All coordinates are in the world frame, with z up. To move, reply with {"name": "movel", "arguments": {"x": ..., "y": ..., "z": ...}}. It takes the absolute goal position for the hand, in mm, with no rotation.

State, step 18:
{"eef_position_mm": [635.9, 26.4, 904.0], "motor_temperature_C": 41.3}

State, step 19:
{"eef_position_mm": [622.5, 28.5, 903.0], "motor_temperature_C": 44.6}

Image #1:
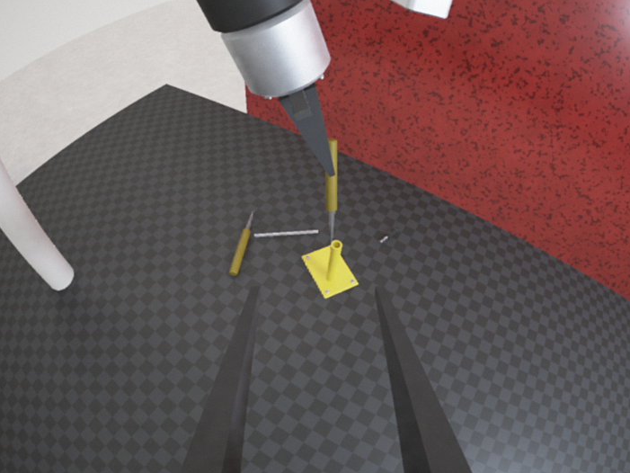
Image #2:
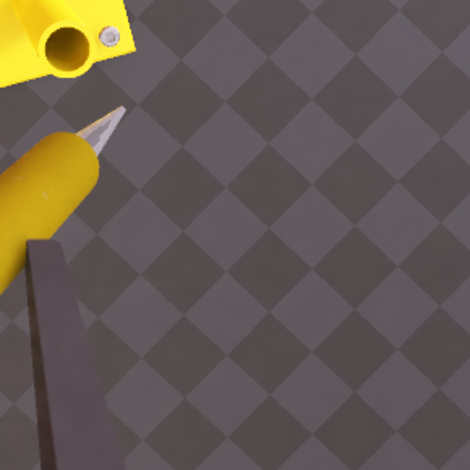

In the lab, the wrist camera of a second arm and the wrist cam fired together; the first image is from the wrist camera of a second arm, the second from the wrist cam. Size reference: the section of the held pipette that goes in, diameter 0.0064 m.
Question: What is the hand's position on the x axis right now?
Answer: 622.5 mm
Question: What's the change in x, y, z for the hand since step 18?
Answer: [-13.4, 2.1, -1.0]
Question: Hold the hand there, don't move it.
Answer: {"name": "movel", "arguments": {"x": 622.5, "y": 28.5, "z": 903.0}}
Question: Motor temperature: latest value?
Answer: 44.6 C
